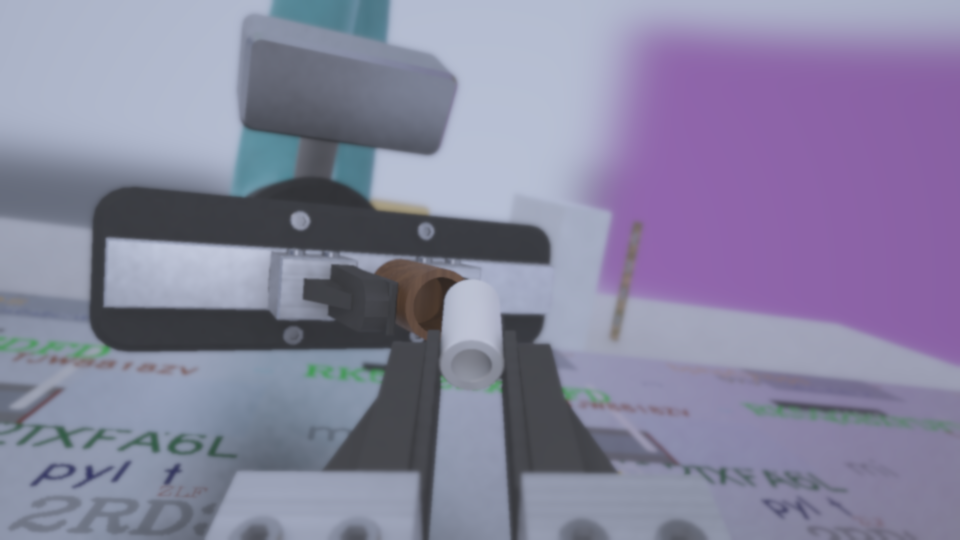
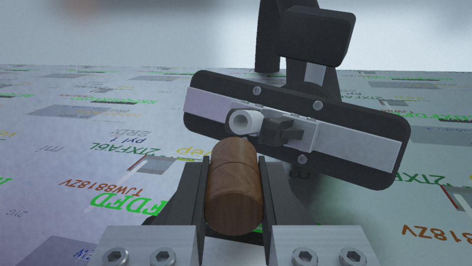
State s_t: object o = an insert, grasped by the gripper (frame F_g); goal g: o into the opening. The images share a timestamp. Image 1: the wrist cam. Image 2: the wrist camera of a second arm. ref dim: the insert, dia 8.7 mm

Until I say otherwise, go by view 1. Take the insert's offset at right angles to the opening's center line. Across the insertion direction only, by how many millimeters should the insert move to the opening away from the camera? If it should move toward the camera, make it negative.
+3 mm

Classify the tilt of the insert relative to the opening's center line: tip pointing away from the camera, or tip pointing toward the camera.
away

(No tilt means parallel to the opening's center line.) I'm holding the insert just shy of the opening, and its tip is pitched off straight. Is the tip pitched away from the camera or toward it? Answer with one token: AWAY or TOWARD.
AWAY

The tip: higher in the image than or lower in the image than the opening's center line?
higher

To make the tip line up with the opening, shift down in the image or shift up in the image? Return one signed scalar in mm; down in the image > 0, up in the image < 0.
2

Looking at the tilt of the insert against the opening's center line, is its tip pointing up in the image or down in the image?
up

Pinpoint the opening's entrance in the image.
[440, 305]

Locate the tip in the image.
[472, 303]

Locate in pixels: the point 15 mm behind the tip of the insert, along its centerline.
[471, 360]

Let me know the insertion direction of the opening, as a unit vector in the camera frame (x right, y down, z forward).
[-0.44, -0.11, 0.89]

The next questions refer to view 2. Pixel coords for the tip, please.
[240, 122]

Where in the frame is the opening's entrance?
[233, 157]

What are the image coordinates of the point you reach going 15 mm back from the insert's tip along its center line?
[253, 121]

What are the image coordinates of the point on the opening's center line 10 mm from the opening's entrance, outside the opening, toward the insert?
[233, 140]

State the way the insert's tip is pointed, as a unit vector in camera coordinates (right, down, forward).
[-0.38, 0.07, -0.92]

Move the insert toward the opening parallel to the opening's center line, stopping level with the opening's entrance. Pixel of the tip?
[241, 148]

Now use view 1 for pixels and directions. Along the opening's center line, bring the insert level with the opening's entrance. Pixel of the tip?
[430, 289]
